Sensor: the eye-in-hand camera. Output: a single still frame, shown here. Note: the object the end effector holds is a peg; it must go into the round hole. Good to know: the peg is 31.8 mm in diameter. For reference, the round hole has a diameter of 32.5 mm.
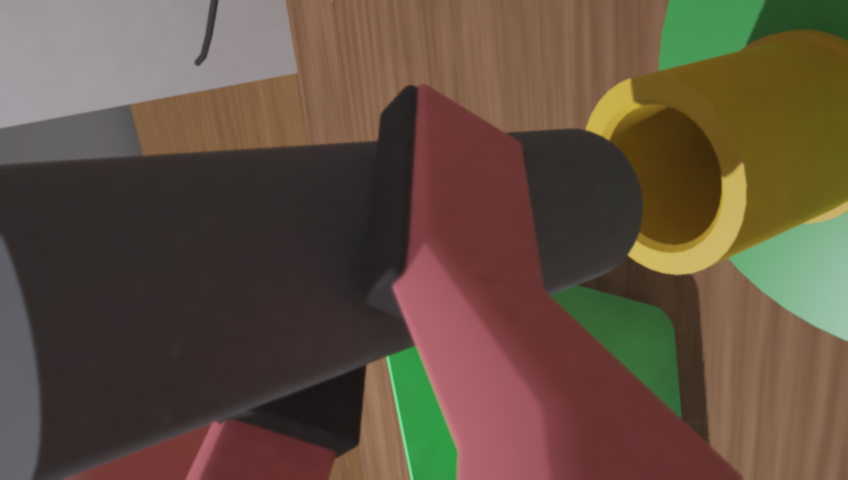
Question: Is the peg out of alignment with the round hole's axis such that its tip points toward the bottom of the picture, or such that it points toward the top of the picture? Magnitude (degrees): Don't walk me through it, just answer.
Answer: down, 4 degrees
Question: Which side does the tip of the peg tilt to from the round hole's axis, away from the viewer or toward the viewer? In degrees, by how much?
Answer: away, 19 degrees
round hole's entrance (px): x=654, y=177
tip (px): x=571, y=205
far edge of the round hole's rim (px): x=607, y=194
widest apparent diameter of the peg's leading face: 152 px
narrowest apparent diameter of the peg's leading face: 133 px
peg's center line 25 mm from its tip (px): x=501, y=220
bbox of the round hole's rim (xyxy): [601, 105, 717, 246]
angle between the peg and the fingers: 53 degrees
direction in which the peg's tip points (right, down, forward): [0.66, -0.15, 0.74]
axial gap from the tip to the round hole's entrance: 25.4 mm
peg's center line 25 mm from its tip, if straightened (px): x=475, y=238
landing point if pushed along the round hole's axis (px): x=654, y=176
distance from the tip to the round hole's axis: 0.4 mm
